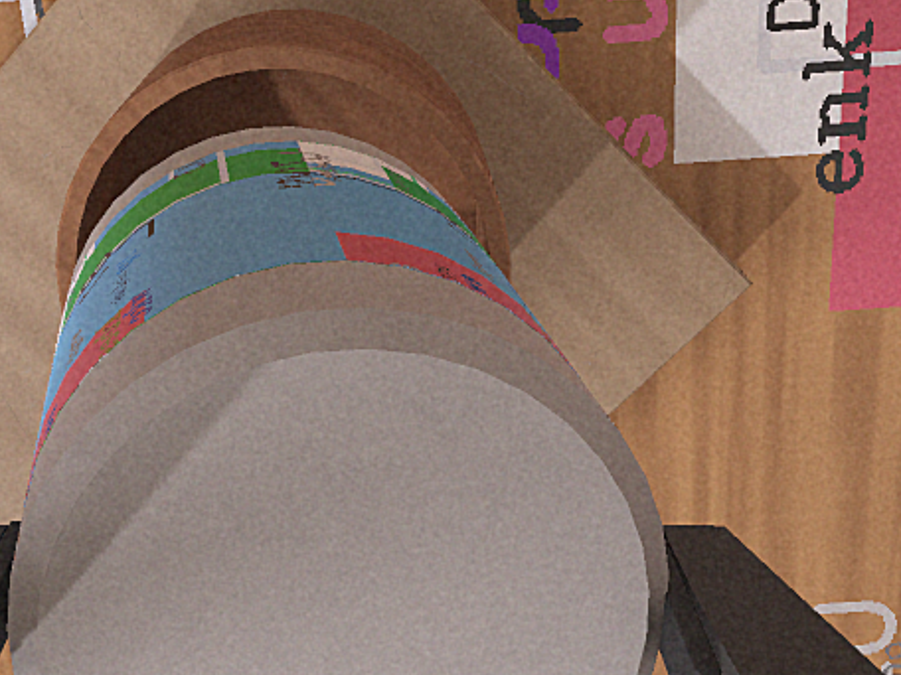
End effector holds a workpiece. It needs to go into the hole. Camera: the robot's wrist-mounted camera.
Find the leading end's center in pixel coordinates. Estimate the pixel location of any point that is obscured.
(281, 338)
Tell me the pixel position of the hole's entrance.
(283, 281)
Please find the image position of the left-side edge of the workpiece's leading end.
(85, 308)
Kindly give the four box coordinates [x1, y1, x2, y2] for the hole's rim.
[76, 70, 489, 469]
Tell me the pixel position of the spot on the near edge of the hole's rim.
(321, 73)
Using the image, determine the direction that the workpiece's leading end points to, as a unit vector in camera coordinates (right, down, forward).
[-0.13, -0.41, 0.90]
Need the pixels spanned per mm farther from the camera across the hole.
8.5
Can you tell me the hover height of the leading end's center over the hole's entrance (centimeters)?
1.42 cm
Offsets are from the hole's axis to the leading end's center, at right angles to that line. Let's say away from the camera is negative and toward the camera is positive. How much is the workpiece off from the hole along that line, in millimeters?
-1.8 mm
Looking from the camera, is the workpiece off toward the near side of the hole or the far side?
Far side
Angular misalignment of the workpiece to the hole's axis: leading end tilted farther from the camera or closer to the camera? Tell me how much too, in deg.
farther, 2°
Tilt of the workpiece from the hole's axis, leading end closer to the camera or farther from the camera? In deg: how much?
farther, 2°
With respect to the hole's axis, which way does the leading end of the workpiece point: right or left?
left
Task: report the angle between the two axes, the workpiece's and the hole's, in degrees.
7°
